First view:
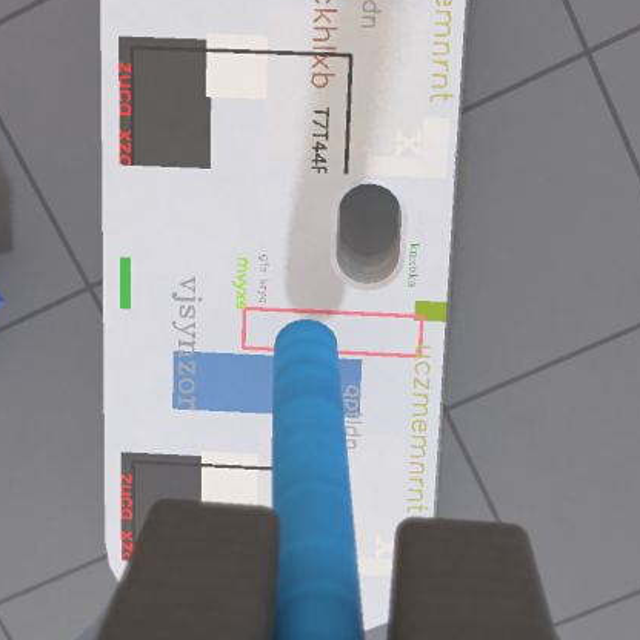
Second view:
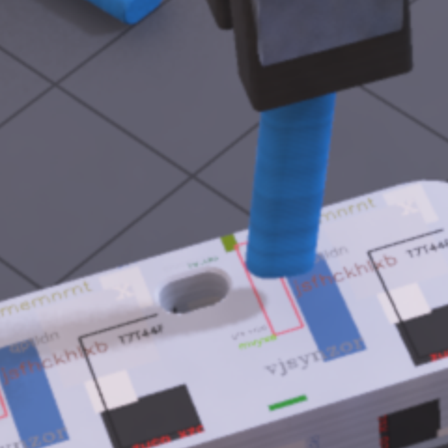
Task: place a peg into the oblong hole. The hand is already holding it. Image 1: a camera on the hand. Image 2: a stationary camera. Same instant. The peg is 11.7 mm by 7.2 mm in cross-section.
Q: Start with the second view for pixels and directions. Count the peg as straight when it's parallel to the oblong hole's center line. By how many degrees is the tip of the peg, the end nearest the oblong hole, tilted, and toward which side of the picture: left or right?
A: 9.7° to the left

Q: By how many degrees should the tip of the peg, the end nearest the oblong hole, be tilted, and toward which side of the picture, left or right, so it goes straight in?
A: 9.7° to the right

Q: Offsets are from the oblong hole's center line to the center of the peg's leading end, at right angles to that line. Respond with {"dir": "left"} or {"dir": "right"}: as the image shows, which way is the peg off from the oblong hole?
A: {"dir": "right"}

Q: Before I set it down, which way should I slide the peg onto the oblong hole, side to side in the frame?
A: Left

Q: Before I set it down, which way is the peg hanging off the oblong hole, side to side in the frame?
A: Right

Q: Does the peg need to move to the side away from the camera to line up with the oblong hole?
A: Yes

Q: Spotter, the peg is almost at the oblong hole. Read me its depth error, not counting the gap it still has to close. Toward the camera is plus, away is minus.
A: +3.5 mm

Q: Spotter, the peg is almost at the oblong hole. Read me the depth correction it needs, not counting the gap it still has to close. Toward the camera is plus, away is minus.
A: -3.5 mm

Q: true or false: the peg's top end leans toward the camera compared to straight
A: false

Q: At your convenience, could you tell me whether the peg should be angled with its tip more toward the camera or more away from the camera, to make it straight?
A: Away
